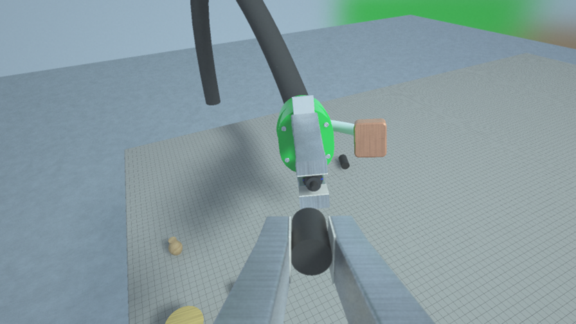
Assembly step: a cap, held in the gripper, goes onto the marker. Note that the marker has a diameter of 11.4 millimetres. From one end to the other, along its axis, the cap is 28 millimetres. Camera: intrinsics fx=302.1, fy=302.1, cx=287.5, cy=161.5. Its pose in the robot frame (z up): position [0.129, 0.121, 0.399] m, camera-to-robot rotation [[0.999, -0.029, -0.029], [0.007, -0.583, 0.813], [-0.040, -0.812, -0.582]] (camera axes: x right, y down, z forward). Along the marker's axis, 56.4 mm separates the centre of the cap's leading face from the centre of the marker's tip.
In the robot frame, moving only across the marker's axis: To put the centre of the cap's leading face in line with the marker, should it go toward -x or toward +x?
+x
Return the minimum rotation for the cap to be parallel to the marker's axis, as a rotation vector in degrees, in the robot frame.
[-1, 0, 0]
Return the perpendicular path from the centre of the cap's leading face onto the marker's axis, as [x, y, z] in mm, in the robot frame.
[6.2, -1.3, -3.7]
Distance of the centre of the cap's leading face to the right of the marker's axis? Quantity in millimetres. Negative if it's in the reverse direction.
-5.8
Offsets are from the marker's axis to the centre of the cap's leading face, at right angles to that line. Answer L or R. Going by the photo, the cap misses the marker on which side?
L
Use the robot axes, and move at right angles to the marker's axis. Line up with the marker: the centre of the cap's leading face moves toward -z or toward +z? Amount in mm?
-z, 3.7 mm
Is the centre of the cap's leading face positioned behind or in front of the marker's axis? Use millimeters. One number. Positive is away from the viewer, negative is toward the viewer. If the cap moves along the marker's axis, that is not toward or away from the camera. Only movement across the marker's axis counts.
-4.6
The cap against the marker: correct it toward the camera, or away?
away
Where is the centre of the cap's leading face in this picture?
(308, 222)
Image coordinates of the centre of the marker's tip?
(314, 188)
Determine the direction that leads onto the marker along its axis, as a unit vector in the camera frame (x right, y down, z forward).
[0.02, -0.27, 0.96]
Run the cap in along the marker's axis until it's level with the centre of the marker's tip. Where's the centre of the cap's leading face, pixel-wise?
(304, 182)
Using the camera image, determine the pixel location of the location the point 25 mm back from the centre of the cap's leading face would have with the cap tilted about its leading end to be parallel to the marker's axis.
(311, 252)
